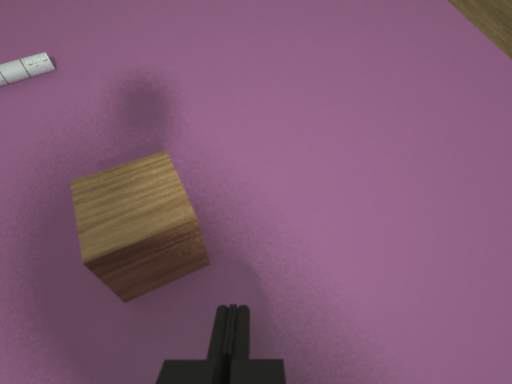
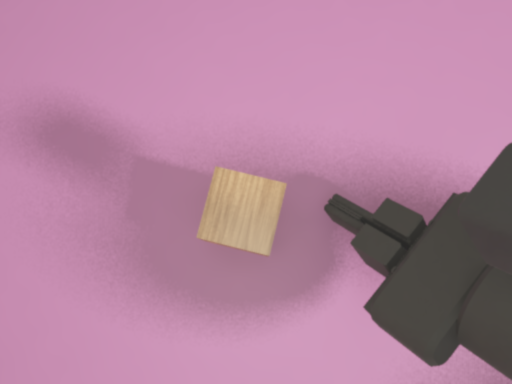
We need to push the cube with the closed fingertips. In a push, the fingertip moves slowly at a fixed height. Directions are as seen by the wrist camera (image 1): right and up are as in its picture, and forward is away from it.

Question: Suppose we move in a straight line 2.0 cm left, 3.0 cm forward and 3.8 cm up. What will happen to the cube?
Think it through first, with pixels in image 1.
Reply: The push goes from [233, 324] to [199, 229].
In image 1, it goes mostly up.
The center of mass is at [145, 226]. Projected to the push's height, it's at [152, 237].
The push's line passes right of the center of mass.
Pushing up, right of the center of mass, turns it counterclockwise.
Answer: It slides, and turns counterclockwise by about 30° (seen from above).

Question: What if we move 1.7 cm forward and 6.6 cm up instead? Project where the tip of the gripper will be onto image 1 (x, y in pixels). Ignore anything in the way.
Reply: [236, 176]
